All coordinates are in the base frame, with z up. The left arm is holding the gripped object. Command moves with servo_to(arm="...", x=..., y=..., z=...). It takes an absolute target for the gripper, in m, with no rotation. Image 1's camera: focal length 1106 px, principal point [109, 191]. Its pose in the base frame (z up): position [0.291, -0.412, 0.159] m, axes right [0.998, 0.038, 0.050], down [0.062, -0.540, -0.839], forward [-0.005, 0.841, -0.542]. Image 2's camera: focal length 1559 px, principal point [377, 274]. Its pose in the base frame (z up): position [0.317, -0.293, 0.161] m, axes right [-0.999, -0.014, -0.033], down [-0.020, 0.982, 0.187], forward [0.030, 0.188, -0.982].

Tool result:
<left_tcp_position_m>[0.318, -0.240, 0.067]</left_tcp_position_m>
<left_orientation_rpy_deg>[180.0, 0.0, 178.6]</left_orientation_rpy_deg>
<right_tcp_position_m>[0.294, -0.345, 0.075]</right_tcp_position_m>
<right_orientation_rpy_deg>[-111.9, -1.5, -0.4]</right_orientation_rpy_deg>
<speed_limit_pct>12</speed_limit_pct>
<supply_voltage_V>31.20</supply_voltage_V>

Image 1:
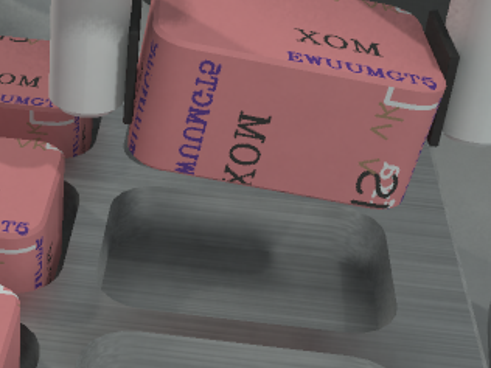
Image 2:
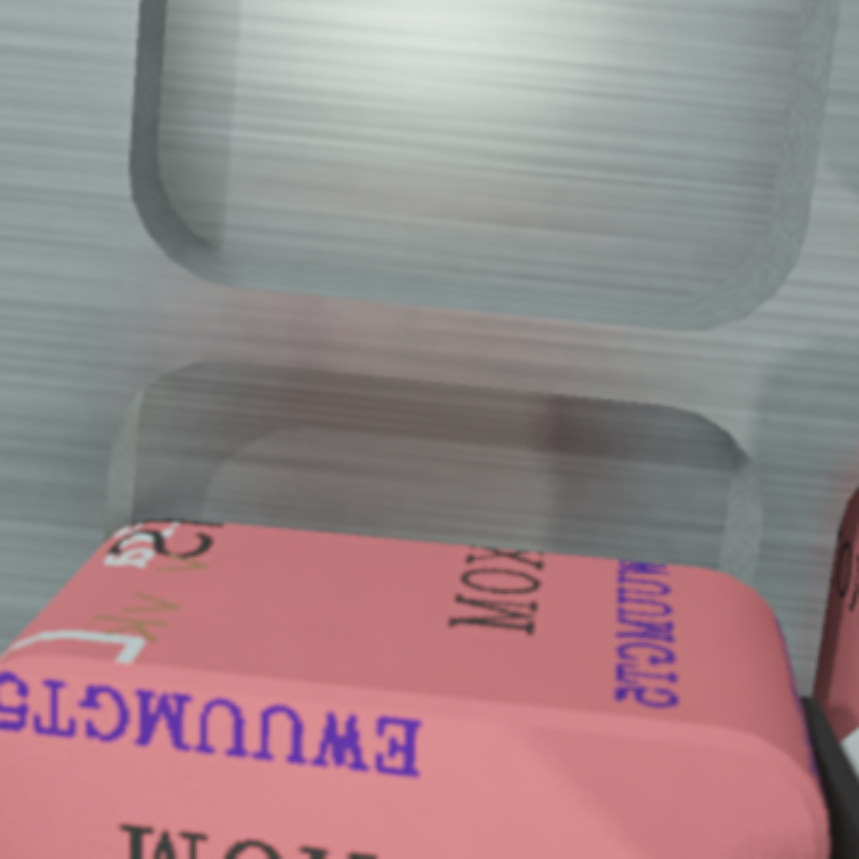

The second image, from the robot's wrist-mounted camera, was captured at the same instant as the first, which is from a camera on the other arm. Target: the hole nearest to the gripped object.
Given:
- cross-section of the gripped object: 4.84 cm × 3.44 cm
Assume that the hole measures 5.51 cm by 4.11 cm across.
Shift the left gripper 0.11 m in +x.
servo_to(arm="left", x=0.428, y=-0.240, z=0.067)
